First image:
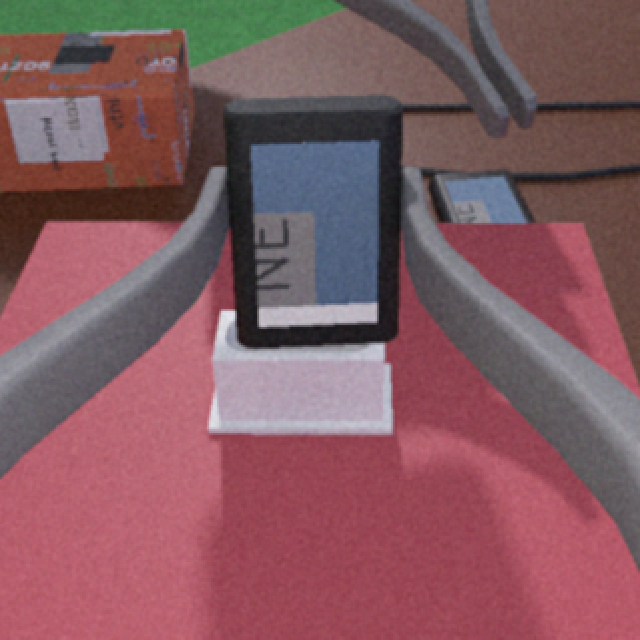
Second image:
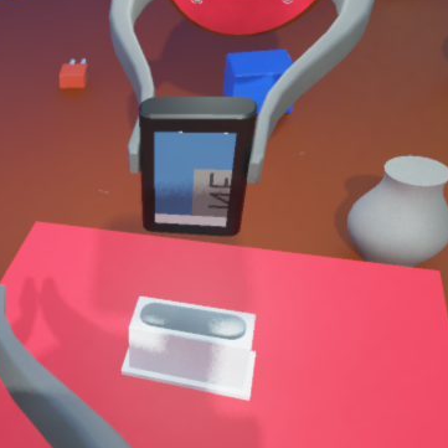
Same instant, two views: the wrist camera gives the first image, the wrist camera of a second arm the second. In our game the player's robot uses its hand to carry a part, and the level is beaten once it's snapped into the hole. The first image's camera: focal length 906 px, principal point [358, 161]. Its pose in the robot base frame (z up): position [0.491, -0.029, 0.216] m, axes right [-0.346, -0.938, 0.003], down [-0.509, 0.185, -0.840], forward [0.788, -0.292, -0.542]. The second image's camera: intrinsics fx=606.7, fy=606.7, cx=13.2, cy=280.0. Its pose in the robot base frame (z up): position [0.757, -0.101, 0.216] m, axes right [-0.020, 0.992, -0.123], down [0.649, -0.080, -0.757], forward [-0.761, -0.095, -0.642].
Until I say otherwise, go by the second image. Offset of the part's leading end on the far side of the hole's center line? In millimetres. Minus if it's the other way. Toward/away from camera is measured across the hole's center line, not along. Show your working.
The second image: bottom at [190, 225], hole at [191, 320]
The first image: bottom at [318, 335], hole at [300, 333]
Let g be the gap along the axis, d the offset away from the second image's camera, and s the offset to the right in the second image
s ≈ -2.8 mm
In the second image it looks 28.7 mm out along the axis: 0.72 g + 0.7 d + 0.01 s = 28.7
In the first image it looks -0.5 mm out along the axis: 0.73 g - 0.69 d - 0.01 s = -0.5
Solving: g = 19.3 mm, d = 21.2 mm
Answer: 21.2

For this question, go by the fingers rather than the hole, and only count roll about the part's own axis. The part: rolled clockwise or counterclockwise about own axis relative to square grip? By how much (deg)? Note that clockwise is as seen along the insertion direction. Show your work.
Across its bottom, its midline runs from [145, 222] to [237, 228]
Square in the fingers, that would run from [145, 220] to [237, 231]
So it's rolled about 5° counterclockwise
Answer: 5° counterclockwise

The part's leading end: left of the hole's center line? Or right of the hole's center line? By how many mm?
2.8 mm left

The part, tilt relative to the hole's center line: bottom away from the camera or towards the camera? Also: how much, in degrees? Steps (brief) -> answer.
Bottom at [190, 225]
30 mm back along its center line: [194, 147]
If it were straight, that would be at [197, 135]
The difference has a component of 9.8 px towards the camera
At about 1.81 px/mm, that's 9.8 / 1.81 = 5.4 mm
Its rear end leans asin(5.4 / 30) = 10° that way, so its bottom points away from the camera
Answer: 10° away

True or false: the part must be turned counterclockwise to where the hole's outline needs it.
False

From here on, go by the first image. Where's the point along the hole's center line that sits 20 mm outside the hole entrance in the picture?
[296, 257]

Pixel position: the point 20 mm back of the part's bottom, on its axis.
[316, 234]

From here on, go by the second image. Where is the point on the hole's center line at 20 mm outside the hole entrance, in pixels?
[196, 268]

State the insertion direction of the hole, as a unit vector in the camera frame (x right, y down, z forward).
[0.12, 0.76, 0.64]

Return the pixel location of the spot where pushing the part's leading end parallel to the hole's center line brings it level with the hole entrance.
[186, 274]

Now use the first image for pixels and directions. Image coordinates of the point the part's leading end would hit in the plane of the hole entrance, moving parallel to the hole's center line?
[320, 410]

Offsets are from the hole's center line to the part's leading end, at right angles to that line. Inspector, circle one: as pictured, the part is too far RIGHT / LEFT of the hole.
Right

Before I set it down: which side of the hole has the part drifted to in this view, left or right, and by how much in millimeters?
Right, 3.4 millimeters
